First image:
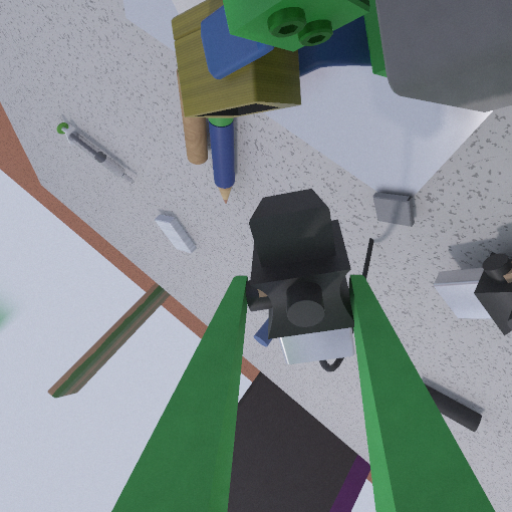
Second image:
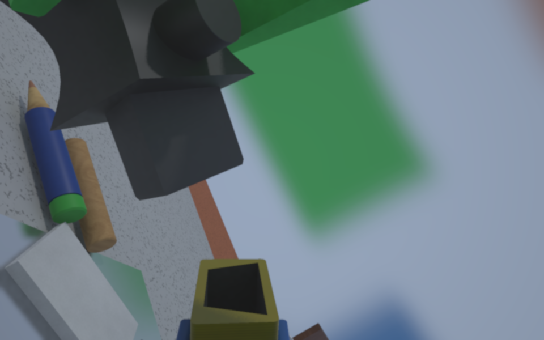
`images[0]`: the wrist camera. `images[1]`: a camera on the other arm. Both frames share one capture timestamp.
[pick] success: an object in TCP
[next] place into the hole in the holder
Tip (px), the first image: (287, 202)
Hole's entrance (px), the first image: (241, 111)
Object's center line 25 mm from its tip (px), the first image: (300, 262)
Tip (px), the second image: (188, 183)
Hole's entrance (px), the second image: (234, 285)
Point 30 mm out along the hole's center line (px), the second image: (238, 172)
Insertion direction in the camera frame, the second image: [-0.05, 0.98, 0.20]
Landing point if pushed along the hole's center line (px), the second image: (188, 298)
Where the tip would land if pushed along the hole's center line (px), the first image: (280, 109)

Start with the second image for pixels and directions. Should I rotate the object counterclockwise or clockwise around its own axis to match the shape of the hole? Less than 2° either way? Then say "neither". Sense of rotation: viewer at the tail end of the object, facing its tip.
Counterclockwise

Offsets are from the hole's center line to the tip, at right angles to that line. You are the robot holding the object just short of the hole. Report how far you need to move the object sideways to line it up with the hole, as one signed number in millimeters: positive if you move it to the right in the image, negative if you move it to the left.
+11 mm

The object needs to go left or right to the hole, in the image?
Right

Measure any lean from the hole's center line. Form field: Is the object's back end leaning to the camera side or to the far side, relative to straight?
The back end leans 9° to the far side.

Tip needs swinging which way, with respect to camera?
Away from the camera.

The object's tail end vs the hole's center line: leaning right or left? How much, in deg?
20° left

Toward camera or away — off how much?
5 mm toward the camera.

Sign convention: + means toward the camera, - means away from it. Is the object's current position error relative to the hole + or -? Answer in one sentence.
The error is +.
